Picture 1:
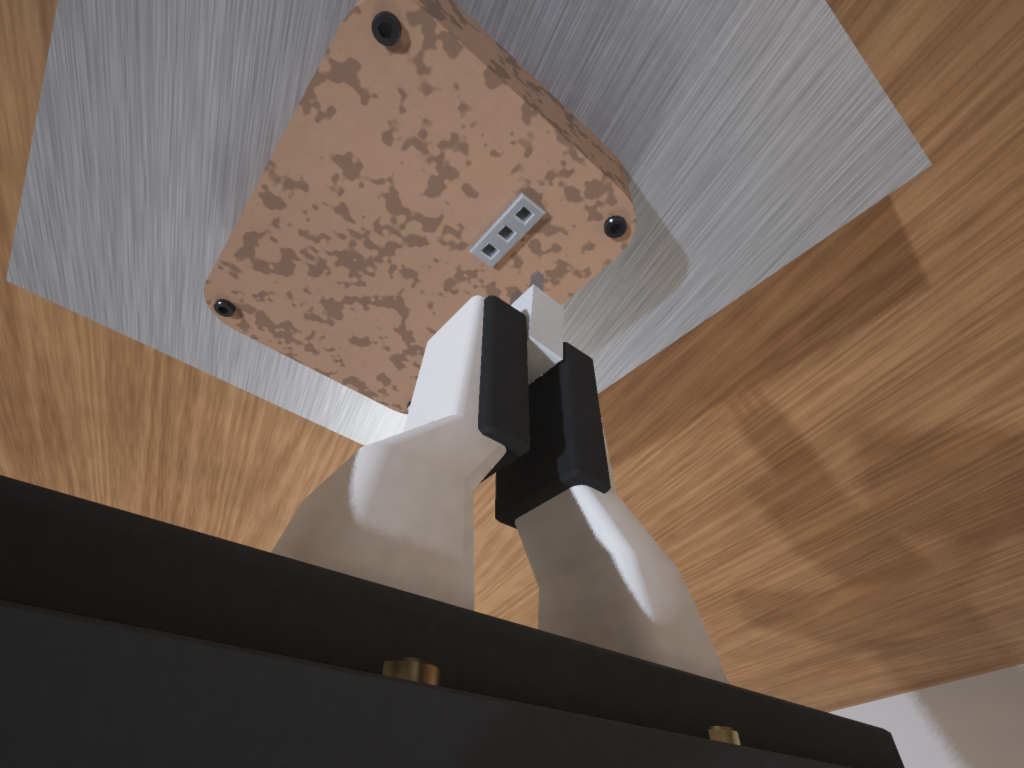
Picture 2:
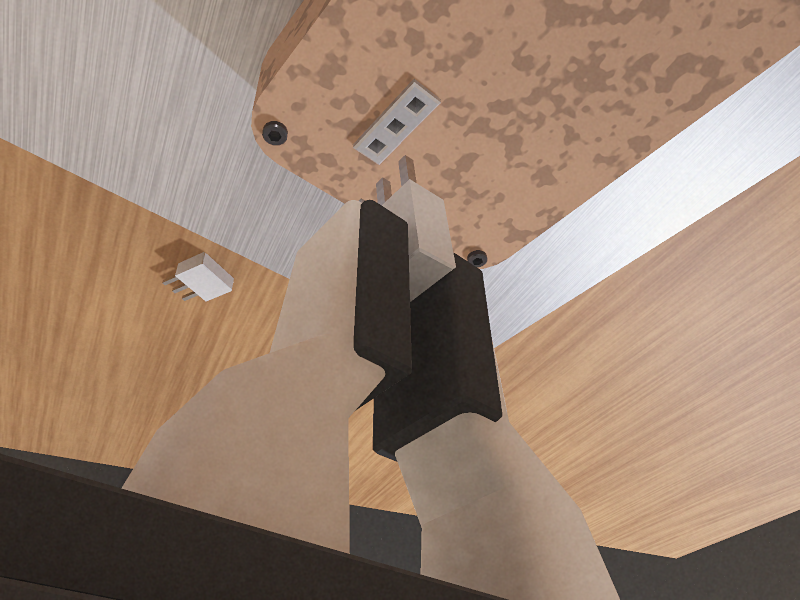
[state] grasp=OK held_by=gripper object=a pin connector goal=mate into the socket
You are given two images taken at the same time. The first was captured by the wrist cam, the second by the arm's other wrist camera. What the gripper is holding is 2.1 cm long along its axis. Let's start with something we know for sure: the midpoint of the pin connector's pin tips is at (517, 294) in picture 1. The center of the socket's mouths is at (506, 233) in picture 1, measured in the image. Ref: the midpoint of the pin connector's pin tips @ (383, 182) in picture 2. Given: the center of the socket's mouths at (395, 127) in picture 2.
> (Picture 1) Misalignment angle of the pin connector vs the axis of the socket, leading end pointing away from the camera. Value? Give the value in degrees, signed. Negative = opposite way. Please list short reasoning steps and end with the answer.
Leading end at (517, 294)
10 mm back along its center line: (513, 331)
If it were straight, that would be at (515, 333)
The difference has a component of 1.8 px toward the camera
At about 4.82 px/mm, that's 1.8 / 4.82 = 0.4 mm
Its tail end leans asin(0.4 / 10) = 2° that way, so its leading end points away from the camera
Answer: 2
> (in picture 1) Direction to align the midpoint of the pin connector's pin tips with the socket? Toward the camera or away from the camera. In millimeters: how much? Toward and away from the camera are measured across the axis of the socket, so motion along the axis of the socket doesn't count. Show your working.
Picture 1: leading end at (517, 294), socket at (506, 233)
Picture 2: leading end at (383, 182), socket at (395, 127)
Let g be the gap along the axis, d the offset away from picture 1's camera, and s the offset to the right in picture 1
s ≈ 2.5 mm
In picture 1 it looks 9.7 mm out along the axis: 0.52 g + 0.86 d - 0.02 s = 9.7
In picture 2 it looks 7.7 mm out along the axis: 0.56 g - 0.82 d - 0.09 s = 7.7
Solving: g = 16.3 mm, d = 1.5 mm
Answer: Toward, 1.5 mm
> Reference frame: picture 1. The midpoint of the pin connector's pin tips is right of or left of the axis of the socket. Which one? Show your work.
Leading end at (517, 294), socket at (506, 233)
Gap along the axis ≈ 16.4 mm
Pushed straight in, it lands at (519, 241)
Its miss has a component of 13.4 px right
Scale that way ≈ 5.28 px/mm
Offset = 13.4 / 5.28 = 2.5 mm
Answer: Right
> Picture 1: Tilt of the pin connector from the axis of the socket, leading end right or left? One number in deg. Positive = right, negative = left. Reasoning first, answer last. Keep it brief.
Leading end at (517, 294)
10 mm back along its center line: (513, 331)
If it were straight, that would be at (515, 333)
The difference has a component of 2.9 px left
At about 6.37 px/mm, that's 2.9 / 6.37 = 0.5 mm
Its tail end leans asin(0.5 / 10) = 3° that way, so its leading end points right
Answer: 3
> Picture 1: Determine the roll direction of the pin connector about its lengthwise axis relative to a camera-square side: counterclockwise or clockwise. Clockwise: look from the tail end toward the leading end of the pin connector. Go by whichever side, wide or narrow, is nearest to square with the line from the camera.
Clockwise
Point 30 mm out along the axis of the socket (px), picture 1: (499, 340)
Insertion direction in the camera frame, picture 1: [0.03, -0.73, 0.69]
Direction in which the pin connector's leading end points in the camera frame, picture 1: [0.07, -0.70, 0.71]
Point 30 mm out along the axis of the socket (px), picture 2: (403, 255)
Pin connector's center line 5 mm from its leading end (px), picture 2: (385, 206)
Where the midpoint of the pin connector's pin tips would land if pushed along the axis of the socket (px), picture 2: (380, 119)
